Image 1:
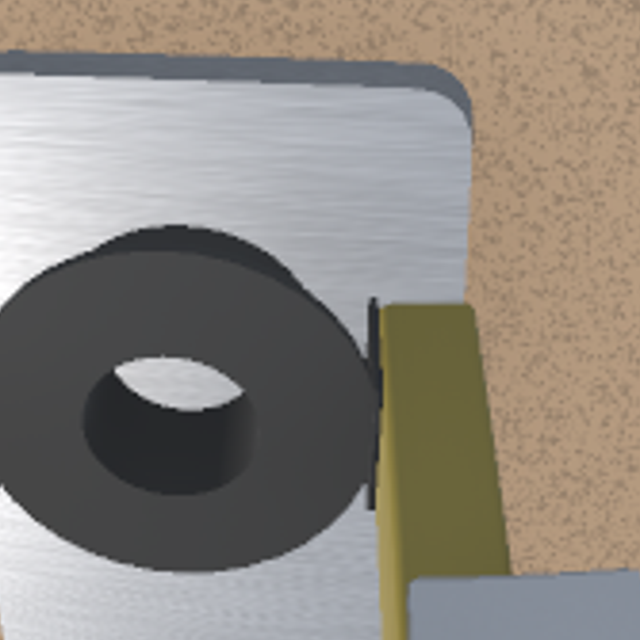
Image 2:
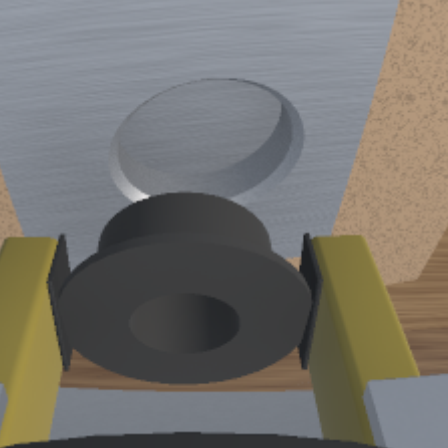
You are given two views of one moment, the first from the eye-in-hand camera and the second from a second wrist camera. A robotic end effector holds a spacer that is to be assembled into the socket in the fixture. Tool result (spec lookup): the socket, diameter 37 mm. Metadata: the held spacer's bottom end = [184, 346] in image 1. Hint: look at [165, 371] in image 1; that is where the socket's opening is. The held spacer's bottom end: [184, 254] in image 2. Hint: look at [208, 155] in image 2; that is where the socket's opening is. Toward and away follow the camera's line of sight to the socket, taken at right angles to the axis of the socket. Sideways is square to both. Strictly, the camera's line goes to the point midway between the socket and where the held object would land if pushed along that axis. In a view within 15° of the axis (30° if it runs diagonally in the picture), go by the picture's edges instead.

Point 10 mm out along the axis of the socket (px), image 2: [216, 192]
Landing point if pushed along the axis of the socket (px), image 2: [174, 197]
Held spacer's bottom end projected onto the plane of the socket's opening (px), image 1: [209, 297]
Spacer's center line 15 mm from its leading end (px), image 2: [185, 314]

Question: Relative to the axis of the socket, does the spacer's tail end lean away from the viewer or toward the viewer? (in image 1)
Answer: Away

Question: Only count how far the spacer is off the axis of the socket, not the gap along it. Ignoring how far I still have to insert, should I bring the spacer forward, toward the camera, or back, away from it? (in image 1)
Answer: I should bring it back.
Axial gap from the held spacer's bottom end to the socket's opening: 15.0 mm

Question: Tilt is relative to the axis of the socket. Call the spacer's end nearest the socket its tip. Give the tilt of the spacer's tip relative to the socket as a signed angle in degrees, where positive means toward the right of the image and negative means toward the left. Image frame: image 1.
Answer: -10°

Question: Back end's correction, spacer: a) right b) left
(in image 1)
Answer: b
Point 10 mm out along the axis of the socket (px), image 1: [147, 405]
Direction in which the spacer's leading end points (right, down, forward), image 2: [0.00, -0.69, 0.72]
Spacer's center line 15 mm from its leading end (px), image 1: [172, 416]
